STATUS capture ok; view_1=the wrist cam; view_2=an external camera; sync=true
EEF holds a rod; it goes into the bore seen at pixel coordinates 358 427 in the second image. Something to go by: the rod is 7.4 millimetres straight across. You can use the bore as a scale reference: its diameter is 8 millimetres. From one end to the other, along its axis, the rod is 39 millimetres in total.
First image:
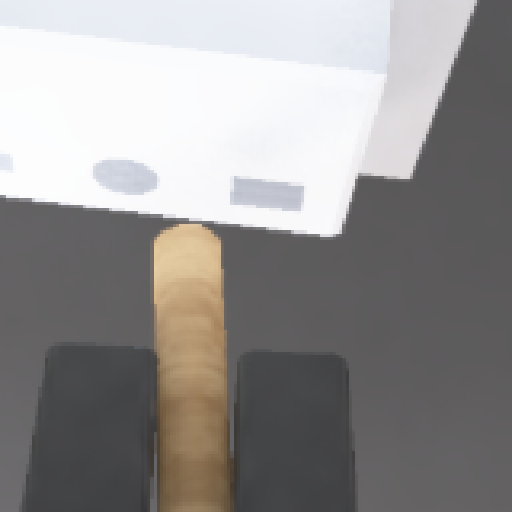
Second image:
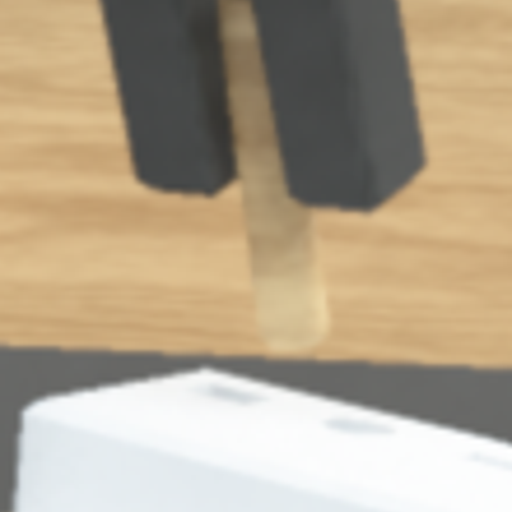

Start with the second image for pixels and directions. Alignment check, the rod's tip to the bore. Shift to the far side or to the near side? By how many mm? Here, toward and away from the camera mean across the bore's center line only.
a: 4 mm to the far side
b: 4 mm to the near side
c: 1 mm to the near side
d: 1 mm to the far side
b

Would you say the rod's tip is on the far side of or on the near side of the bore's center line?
far side

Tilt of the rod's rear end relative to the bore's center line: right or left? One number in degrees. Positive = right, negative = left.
-11

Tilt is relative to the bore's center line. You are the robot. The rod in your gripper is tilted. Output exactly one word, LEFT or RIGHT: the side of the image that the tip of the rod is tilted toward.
RIGHT

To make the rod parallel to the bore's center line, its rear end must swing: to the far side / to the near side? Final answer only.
far side

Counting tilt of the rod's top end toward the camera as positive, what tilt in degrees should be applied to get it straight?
-3°
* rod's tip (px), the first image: (186, 237)
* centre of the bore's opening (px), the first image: (125, 177)
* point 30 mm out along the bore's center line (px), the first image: (84, 421)
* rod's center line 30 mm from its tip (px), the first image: (194, 482)
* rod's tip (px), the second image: (295, 344)
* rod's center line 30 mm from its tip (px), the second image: (261, 68)
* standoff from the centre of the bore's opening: 7 mm
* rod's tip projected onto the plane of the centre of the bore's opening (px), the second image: (289, 412)
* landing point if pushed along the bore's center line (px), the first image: (194, 181)

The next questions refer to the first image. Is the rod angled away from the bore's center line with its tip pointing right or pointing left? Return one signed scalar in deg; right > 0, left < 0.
-8
